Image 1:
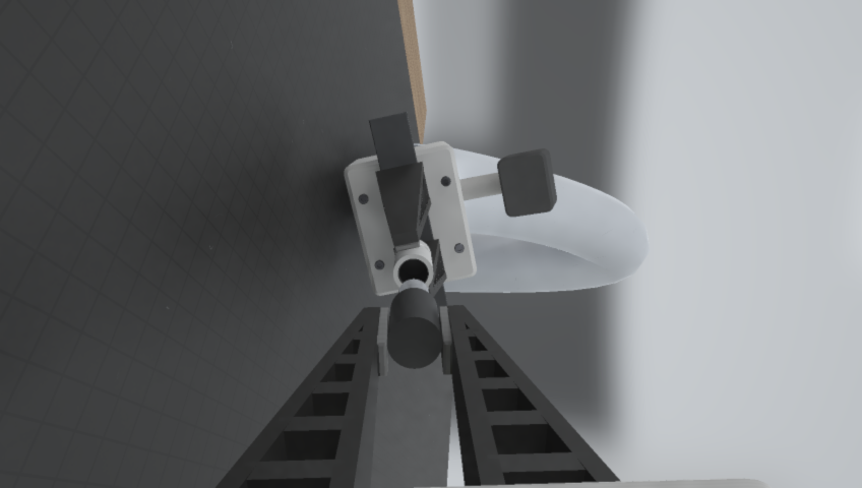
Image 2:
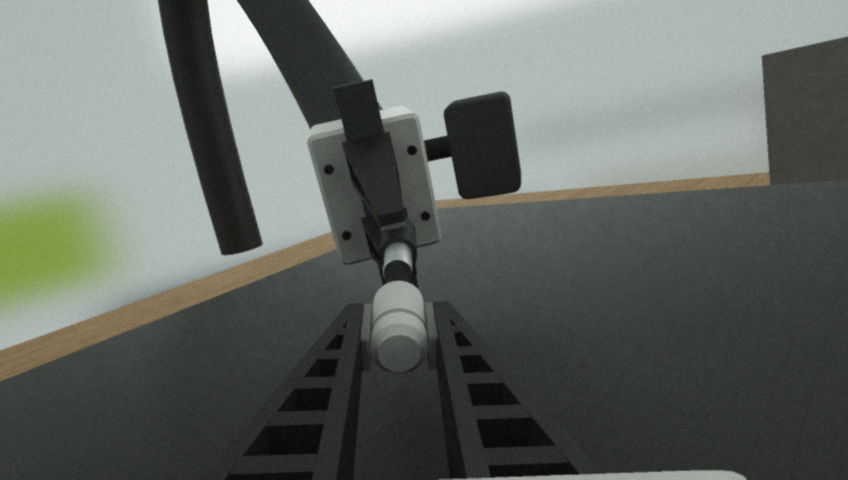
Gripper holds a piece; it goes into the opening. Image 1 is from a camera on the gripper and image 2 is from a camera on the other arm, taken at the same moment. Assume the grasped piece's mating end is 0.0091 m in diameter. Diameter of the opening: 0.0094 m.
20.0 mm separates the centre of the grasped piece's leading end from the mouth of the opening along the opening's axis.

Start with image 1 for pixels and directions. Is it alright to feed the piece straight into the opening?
Yes. It's lined up and straight, so push it straight in.
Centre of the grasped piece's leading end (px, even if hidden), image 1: (413, 293)
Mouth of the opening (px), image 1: (413, 273)
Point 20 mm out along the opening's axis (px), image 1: (413, 293)
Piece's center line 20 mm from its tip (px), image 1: (414, 318)
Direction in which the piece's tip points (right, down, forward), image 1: [-0.03, -0.22, 0.97]
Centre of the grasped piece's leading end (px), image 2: (397, 272)
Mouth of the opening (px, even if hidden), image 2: (398, 303)
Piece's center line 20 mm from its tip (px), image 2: (398, 248)
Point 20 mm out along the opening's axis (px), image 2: (397, 272)
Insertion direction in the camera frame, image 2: [0.04, 0.35, -0.93]
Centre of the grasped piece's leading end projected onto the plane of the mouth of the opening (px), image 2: (398, 303)
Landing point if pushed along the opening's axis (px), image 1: (413, 273)
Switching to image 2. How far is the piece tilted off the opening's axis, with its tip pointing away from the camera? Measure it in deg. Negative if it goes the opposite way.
0.5
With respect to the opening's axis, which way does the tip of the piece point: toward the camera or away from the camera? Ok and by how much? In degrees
0.5° away
